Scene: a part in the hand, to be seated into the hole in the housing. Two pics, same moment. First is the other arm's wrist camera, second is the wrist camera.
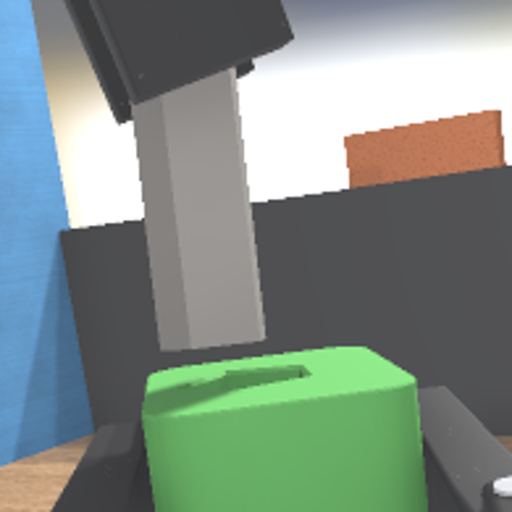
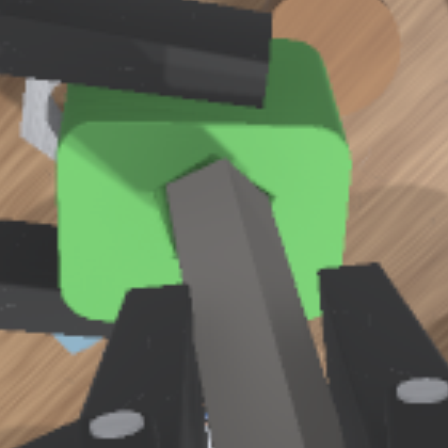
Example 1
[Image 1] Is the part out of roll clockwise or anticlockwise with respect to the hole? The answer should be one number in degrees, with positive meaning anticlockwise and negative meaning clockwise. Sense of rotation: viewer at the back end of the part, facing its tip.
-9
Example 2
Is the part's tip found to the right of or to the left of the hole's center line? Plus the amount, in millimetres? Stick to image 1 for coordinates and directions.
left, 4 mm
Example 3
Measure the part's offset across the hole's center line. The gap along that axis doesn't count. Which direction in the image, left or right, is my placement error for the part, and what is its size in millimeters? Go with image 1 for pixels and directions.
Left, 4 mm
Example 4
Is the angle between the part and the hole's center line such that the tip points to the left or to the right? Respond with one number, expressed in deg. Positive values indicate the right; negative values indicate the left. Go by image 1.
-1
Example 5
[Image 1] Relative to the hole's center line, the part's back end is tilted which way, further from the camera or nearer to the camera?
further
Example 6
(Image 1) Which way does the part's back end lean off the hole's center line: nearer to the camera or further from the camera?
further
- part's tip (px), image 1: (217, 344)
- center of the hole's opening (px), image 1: (249, 377)
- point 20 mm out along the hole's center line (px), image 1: (232, 239)
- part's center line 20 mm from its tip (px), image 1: (201, 205)
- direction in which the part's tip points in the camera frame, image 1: [0.11, 0.99, 0.09]
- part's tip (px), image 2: (214, 206)
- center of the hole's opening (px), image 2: (211, 212)
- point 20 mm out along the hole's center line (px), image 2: (216, 279)
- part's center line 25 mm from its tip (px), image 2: (235, 295)
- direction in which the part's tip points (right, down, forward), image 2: [-0.16, -0.51, 0.84]
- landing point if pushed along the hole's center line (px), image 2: (213, 189)
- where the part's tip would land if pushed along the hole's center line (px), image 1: (221, 380)
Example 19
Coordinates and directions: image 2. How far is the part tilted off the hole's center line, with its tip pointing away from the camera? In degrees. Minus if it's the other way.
-1
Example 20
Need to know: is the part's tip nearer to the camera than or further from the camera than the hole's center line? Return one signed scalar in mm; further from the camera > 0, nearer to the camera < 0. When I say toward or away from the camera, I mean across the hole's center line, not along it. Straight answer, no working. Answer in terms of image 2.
-4
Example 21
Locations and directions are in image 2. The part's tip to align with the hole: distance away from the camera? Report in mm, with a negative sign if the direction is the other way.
+4
